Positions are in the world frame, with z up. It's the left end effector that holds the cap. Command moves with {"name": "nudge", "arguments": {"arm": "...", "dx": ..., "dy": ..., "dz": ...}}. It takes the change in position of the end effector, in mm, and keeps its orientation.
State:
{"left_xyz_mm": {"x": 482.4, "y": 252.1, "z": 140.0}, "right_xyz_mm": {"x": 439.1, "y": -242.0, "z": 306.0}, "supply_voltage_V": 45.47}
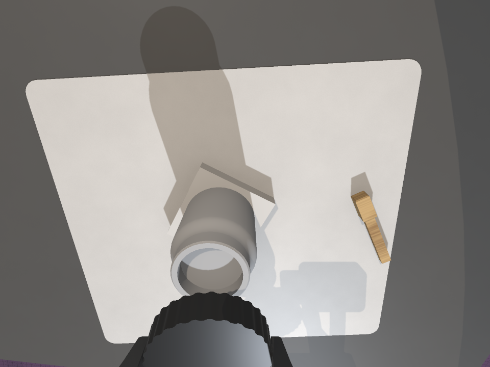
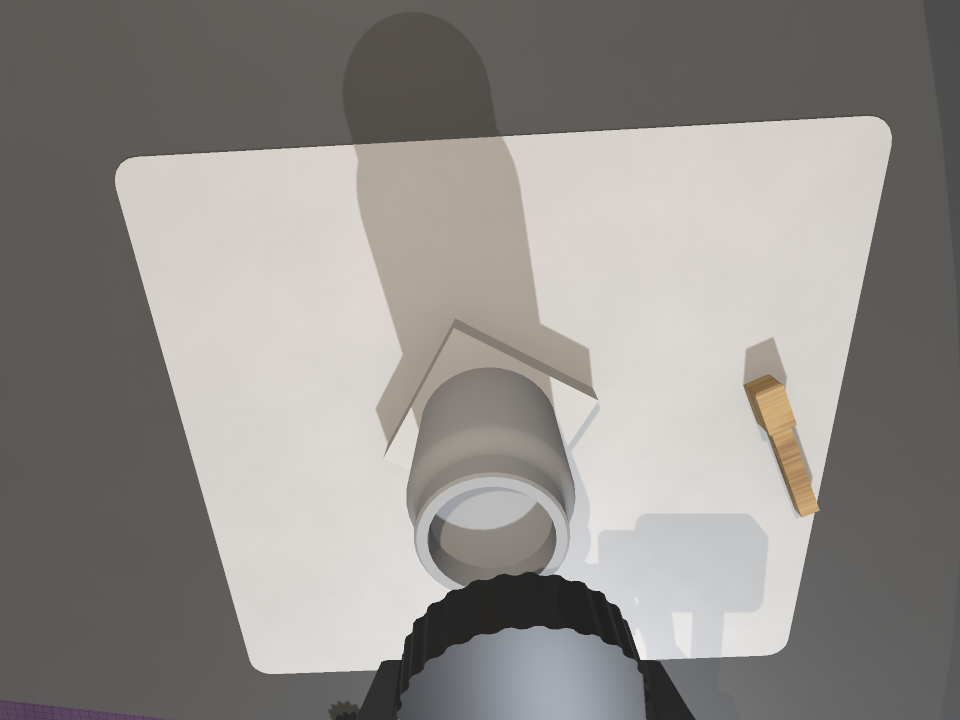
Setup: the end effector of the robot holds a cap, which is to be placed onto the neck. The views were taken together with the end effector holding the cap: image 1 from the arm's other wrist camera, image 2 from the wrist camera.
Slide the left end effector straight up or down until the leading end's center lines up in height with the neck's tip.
{"name": "nudge", "arguments": {"arm": "left", "dx": 0.0, "dy": 0.0, "dz": -45.7}}

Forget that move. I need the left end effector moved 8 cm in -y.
{"name": "nudge", "arguments": {"arm": "left", "dx": 0.0, "dy": -80.0, "dz": 0.0}}
